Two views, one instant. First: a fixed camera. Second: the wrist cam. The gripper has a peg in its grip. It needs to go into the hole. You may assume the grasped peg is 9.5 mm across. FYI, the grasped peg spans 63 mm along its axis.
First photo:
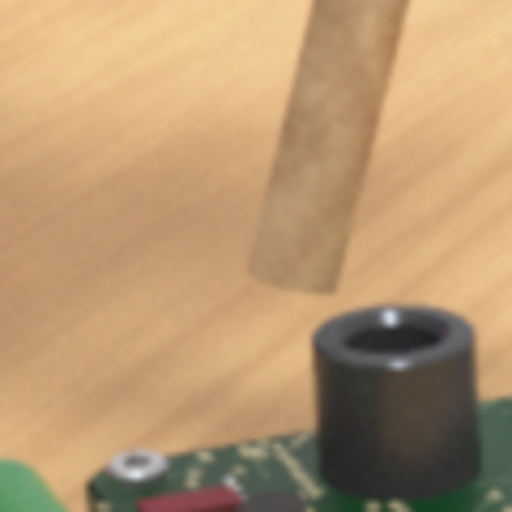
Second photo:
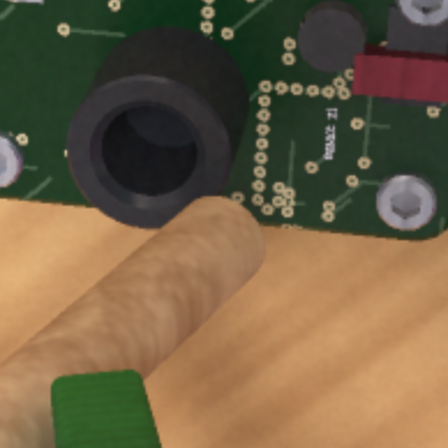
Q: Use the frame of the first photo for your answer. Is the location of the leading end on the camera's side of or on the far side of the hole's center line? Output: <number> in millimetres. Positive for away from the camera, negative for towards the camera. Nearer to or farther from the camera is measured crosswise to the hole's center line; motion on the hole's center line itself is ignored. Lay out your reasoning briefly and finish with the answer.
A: The first photo: leading end at [291, 280], hole at [392, 332]
The second photo: leading end at [221, 240], hole at [147, 155]
Let g be the gap along the axis, d the offset away from the first photo's camera, and s the offset to the right in the first photo
s ≈ -10.0 mm
In the first photo it looks 5.9 mm out along the axis: 0.93 g + 0.37 d + 0.01 s = 5.9
In the second photo it looks 4.8 mm out along the axis: 0.42 g + 0.91 d + 0.03 s = 4.8
Solving: g = 5.2 mm, d = 3.2 mm
Final answer: 3.2
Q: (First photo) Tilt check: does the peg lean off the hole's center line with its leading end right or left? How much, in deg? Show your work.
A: Leading end at [291, 280]
20 mm back along its center line: [337, 94]
If it were straight, that would be at [280, 95]
The difference has a component of 57.2 px right
At about 9.94 px/mm, that's 57.2 / 9.94 = 5.8 mm
Its back end leans asin(5.8 / 20) = 17° that way, so its leading end points left
Final answer: Left, 17 degrees
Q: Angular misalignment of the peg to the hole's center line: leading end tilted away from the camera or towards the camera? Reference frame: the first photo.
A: Towards
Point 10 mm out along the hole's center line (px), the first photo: [388, 241]
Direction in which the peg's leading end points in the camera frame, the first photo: [-0.21, 0.95, 0.24]
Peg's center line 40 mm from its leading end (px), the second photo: [13, 426]
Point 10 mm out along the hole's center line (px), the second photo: [130, 195]
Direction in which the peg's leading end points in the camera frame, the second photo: [0.52, -0.40, 0.75]
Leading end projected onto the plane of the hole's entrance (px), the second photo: [228, 219]
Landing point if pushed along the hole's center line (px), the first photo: [294, 326]
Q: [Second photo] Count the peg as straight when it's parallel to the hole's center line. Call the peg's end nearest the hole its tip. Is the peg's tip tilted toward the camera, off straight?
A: Yes.
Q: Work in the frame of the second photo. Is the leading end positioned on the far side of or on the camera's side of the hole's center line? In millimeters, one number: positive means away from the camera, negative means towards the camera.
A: 3.5
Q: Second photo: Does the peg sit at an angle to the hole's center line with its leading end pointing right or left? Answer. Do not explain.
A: Right
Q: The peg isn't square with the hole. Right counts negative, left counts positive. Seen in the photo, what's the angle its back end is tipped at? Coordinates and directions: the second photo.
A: 17°
